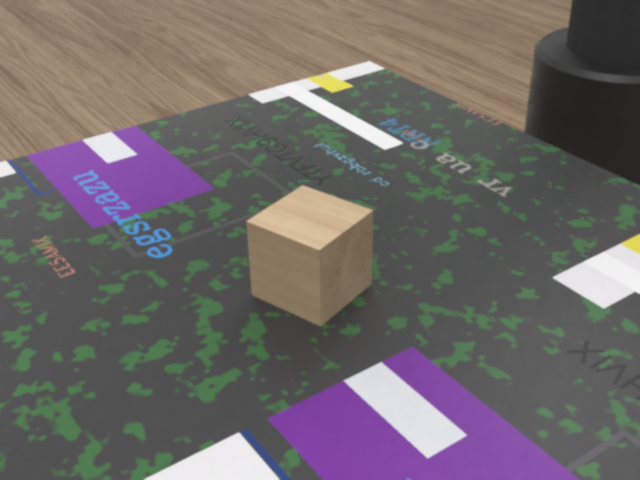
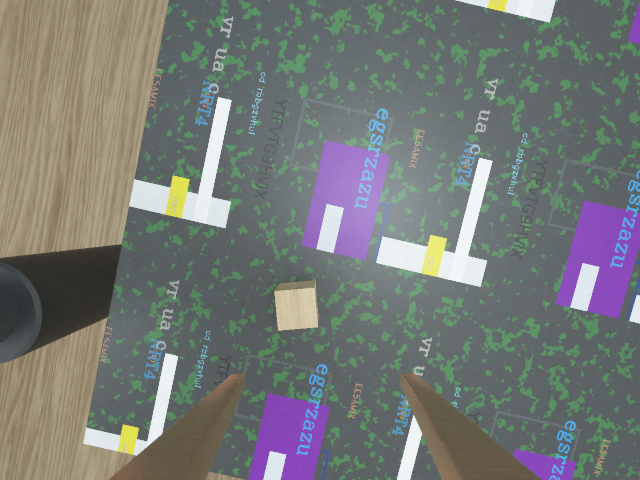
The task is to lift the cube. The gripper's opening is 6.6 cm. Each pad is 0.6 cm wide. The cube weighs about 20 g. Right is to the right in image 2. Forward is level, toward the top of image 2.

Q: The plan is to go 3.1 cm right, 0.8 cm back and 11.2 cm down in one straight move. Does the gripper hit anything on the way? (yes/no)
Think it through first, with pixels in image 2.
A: Path of the gripper's tip: (322, 379) to (362, 317)
Height above the table: 15.0 cm to 3.8 cm
Nothing is in the way.
Answer: no
